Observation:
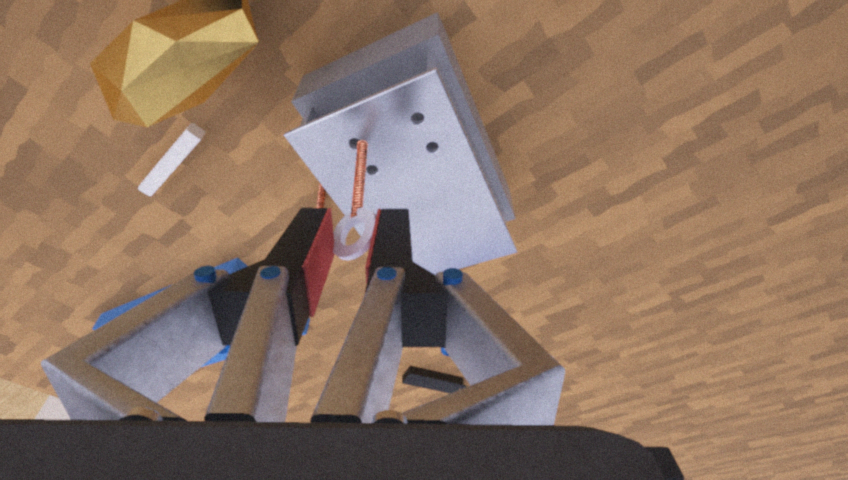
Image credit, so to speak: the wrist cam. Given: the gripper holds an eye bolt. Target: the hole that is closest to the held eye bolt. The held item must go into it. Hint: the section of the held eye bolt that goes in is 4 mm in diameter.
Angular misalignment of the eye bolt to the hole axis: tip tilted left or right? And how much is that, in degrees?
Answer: Left, 4°
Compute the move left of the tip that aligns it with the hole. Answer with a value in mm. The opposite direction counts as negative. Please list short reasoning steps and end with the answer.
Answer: Tip at [362, 143], hole at [355, 143]
Gap along the axis ≈ 1.8 mm
Pushed straight in, it lands at [363, 141]
Its miss has a component of 7.5 px right
Scale that way ≈ 2.73 px/mm
Offset = 7.5 / 2.73 = 2.7 mm
Answer: 2.7
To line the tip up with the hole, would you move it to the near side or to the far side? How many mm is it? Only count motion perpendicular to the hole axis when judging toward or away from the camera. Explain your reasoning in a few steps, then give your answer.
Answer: Tip at [362, 143], hole at [355, 143]
Gap along the axis ≈ 1.8 mm
Pushed straight in, it lands at [363, 141]
Its miss has a component of 4.7 px to the near side
Scale that way ≈ 2.26 px/mm
Offset = 4.7 / 2.26 = 2.1 mm
Answer: Far side, 2.1 mm
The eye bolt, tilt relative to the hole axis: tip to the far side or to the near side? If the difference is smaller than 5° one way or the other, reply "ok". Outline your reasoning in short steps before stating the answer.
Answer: If it were straight, the eye bolt would be seen about 34° from end-on
It's seen about 44° from end-on
Its back end leans 44 - 34 = 10° to the far side, so its tip points to the near side
Answer: Near side
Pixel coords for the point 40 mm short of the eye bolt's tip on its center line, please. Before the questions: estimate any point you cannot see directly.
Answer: [354, 232]
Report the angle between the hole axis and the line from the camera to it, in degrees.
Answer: 34°
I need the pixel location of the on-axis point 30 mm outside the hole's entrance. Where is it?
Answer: [343, 194]
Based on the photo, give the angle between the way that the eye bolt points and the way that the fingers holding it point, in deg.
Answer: 27°
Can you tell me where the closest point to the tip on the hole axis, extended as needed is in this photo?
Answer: [354, 146]
